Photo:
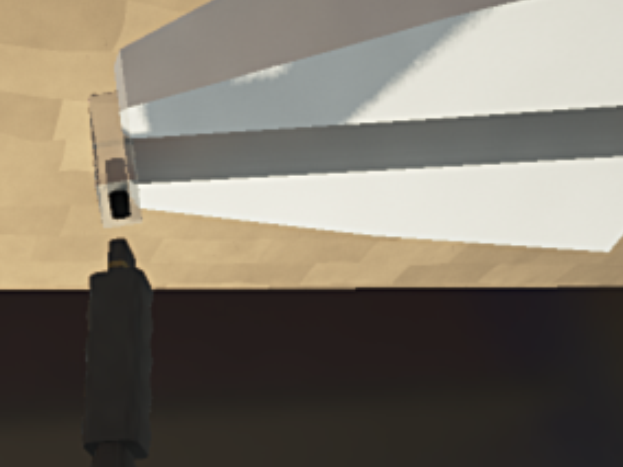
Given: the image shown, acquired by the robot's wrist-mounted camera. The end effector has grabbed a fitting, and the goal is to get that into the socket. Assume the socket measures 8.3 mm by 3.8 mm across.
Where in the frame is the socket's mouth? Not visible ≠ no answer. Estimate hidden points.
(119, 204)
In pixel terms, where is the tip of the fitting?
(122, 250)
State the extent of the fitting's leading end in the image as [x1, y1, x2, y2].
[108, 237, 135, 262]
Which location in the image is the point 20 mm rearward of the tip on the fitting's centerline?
(119, 346)
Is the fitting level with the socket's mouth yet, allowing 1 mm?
no
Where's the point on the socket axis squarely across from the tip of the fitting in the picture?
(123, 245)
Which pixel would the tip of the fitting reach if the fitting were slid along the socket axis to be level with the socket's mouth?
(118, 209)
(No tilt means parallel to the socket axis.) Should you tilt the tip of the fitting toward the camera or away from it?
away
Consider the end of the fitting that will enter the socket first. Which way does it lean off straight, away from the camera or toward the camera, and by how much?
Toward the camera, 2°
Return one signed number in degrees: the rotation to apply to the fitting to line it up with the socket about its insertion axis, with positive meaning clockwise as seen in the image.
11
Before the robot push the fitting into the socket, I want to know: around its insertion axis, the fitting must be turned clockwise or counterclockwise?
Clockwise
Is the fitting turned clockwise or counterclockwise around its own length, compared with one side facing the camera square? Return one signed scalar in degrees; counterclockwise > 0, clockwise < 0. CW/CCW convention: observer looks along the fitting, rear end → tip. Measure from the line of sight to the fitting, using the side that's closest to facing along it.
18
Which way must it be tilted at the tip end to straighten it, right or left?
left
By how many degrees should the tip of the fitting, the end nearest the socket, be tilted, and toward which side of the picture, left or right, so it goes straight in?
6° to the left
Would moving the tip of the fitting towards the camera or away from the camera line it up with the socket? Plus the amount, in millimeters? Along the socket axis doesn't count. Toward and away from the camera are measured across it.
1.3 mm towards
